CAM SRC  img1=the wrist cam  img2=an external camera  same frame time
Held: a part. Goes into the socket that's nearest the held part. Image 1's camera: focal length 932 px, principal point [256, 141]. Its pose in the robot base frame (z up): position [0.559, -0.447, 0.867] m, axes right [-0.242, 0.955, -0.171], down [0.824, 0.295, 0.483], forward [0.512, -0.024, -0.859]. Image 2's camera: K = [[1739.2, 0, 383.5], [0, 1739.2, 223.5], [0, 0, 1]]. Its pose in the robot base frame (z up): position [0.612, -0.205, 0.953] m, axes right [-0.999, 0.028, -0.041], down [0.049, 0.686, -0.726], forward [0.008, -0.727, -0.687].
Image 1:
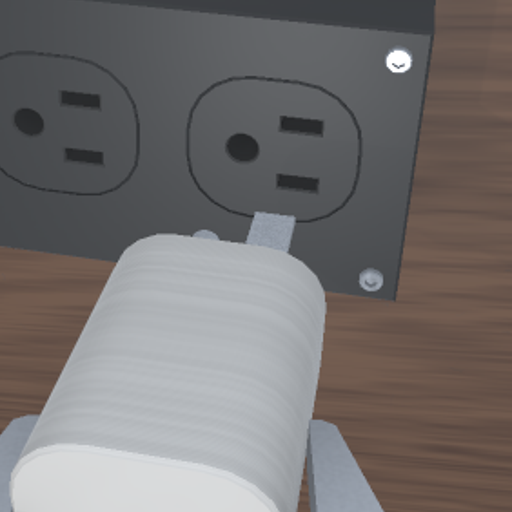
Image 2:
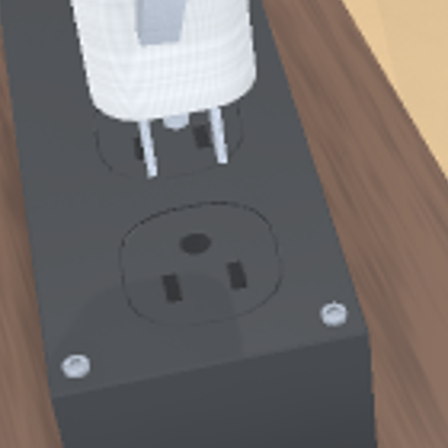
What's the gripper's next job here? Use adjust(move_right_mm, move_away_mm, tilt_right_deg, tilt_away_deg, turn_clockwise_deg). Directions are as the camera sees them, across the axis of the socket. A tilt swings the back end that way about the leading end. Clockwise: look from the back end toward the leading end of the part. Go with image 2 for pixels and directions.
adjust(-0.1, -0.1, 0, 0, 0)
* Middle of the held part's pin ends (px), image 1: [242, 245]
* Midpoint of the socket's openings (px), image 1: [272, 152]
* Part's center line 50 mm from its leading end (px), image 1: [162, 494]
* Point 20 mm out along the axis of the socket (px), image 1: [254, 209]
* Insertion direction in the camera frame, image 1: [0.17, -0.48, 0.86]
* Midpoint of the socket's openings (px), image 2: [200, 262]
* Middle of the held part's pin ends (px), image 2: [181, 142]
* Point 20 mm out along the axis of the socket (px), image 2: [188, 186]
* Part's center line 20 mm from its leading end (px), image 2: [167, 55]
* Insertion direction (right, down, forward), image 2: [0.04, 0.73, 0.69]
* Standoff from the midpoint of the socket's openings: 30.8 mm
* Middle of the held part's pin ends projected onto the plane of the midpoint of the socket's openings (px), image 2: [200, 261]
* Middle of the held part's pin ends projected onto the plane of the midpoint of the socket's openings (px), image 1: [272, 151]
